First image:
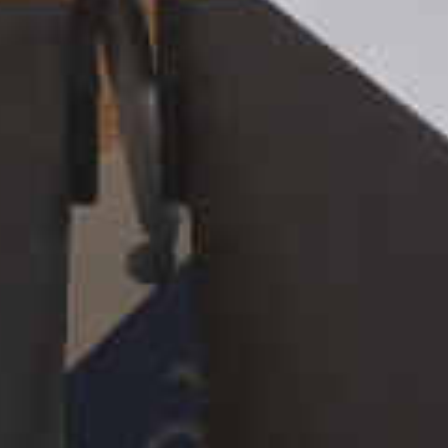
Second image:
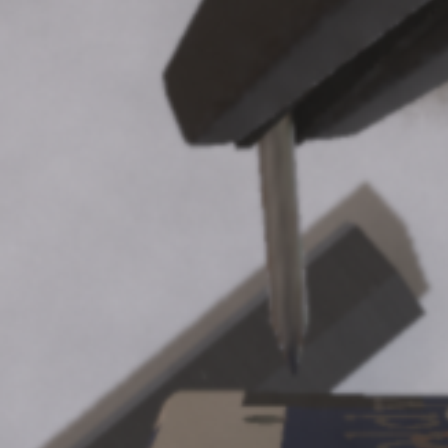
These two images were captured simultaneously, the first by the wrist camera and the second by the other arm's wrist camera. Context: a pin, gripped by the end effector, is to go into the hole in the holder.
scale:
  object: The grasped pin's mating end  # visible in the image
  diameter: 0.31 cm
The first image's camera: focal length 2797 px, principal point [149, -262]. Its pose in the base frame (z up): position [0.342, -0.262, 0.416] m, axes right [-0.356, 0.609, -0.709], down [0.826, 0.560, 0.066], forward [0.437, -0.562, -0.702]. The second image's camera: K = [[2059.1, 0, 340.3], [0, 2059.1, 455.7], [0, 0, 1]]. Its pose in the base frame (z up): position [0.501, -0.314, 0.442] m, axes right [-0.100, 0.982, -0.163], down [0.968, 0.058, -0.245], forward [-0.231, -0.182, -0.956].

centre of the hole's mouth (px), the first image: [152, 263]
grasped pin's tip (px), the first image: [168, 257]
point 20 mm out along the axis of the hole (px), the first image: [151, 88]
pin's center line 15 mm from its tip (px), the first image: [142, 126]
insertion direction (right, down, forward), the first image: [0.00, 0.71, 0.71]
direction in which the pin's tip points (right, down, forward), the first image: [0.12, 0.70, 0.70]
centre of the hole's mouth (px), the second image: [265, 419]
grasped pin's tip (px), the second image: [293, 374]
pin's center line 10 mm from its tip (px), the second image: [284, 255]
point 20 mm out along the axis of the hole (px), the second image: [267, 179]
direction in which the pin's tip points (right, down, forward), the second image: [0.07, 0.95, 0.30]
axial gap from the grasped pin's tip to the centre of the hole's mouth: 0.40 cm
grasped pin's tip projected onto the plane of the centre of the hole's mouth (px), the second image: [293, 422]
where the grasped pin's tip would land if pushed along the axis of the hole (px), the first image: [168, 290]

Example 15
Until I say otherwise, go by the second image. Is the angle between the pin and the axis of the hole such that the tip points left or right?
right

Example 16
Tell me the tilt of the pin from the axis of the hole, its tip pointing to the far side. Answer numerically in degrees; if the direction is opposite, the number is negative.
+4

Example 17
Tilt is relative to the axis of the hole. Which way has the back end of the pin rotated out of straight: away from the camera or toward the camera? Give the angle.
Toward the camera, 4°

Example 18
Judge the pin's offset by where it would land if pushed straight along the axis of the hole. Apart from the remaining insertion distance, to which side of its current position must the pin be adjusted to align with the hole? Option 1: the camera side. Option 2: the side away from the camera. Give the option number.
2

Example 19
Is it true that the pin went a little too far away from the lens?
No

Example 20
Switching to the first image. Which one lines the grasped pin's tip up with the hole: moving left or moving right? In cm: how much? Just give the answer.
0.11 cm left

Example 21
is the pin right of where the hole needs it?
yes
